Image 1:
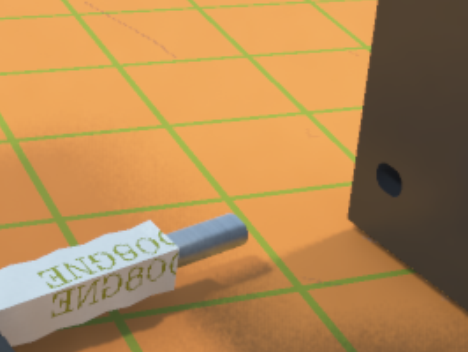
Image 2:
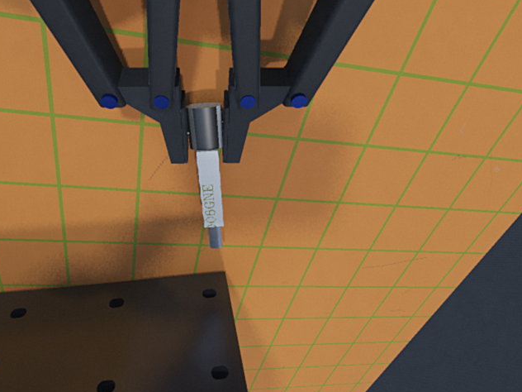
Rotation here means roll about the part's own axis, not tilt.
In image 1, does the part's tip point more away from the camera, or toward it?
Away

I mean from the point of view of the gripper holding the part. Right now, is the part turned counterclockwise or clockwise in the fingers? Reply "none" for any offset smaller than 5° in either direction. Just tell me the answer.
none
